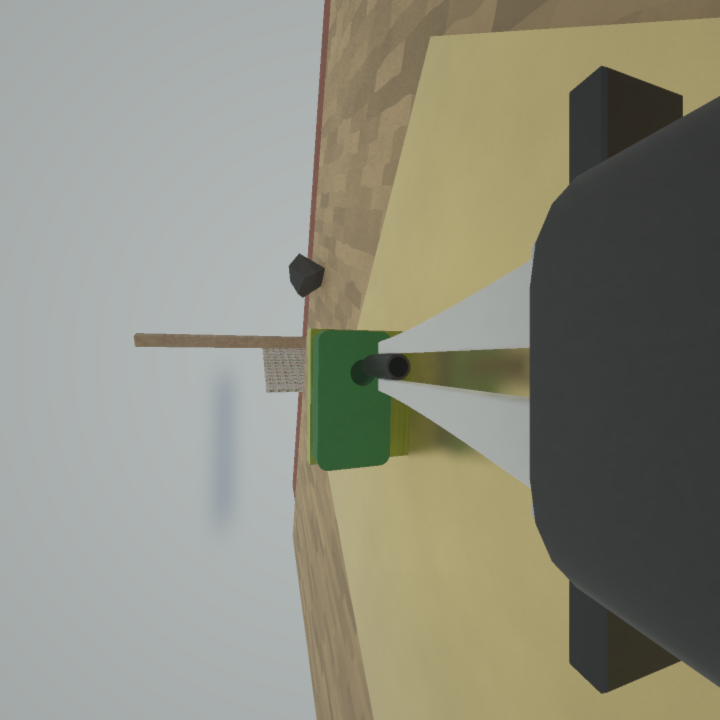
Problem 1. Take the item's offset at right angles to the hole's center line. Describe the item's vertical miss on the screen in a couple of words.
Too far up
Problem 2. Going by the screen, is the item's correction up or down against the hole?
The correction is down on the screen.
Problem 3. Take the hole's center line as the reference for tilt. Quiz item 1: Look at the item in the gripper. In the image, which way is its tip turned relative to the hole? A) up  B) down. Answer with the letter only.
B
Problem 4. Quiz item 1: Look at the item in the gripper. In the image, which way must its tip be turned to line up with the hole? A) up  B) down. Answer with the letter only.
A
